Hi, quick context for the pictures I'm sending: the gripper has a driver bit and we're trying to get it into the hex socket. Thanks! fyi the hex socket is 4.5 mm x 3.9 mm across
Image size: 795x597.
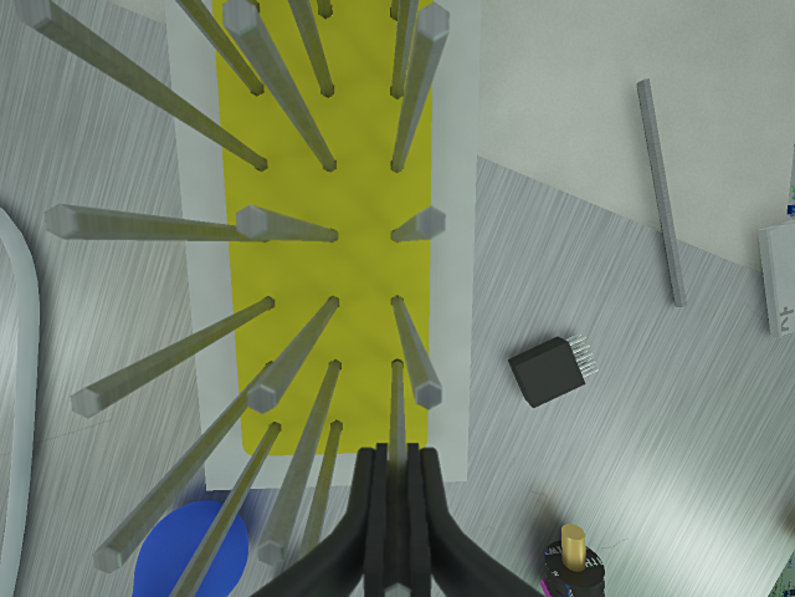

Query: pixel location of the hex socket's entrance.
[397, 364]
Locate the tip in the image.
[397, 365]
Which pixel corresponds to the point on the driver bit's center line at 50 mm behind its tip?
[397, 446]
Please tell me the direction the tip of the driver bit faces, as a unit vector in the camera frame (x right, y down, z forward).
[0.00, -0.17, 0.99]
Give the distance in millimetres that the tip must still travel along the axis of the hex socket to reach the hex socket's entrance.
1.1 mm
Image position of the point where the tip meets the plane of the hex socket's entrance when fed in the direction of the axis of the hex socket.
[397, 364]
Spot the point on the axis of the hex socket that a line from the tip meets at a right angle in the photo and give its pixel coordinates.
[397, 365]
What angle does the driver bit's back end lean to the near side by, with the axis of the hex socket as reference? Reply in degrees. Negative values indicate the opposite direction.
-1
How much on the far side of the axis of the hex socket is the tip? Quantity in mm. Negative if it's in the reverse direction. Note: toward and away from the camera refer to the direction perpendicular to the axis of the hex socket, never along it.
0.0
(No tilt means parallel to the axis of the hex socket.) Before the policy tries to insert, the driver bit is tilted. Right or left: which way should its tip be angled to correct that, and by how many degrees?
Left, 3 degrees
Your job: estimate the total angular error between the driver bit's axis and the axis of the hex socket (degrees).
3 degrees
